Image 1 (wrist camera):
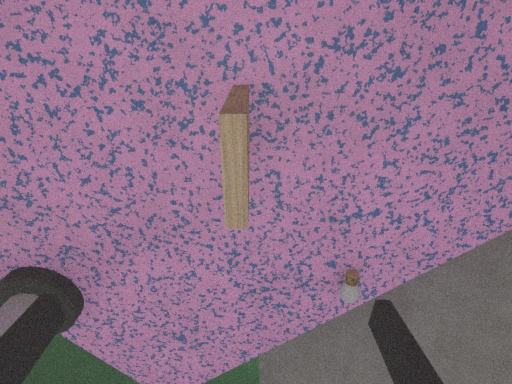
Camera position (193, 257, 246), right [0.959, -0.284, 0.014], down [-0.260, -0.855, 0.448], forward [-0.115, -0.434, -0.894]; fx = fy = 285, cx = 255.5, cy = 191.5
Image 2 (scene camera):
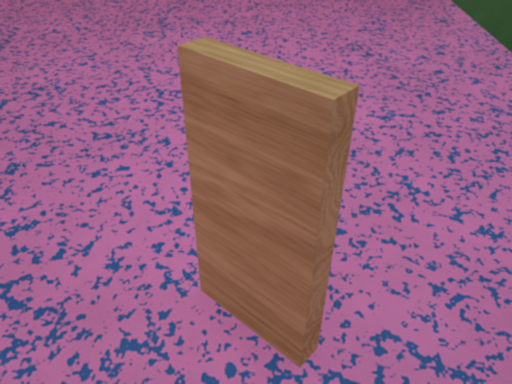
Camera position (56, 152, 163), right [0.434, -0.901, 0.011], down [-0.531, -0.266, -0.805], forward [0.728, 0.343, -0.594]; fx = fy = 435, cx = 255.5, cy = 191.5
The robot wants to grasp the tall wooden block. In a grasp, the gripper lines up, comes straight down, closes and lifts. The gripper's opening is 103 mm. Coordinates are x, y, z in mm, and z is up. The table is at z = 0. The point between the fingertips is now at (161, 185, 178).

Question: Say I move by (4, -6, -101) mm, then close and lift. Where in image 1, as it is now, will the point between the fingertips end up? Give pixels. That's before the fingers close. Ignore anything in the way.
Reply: (243, 188)

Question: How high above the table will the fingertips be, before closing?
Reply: 77 mm

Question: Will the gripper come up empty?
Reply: No.

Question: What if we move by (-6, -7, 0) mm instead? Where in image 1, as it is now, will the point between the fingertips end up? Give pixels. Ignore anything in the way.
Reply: (210, 326)

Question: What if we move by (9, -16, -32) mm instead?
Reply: (257, 271)
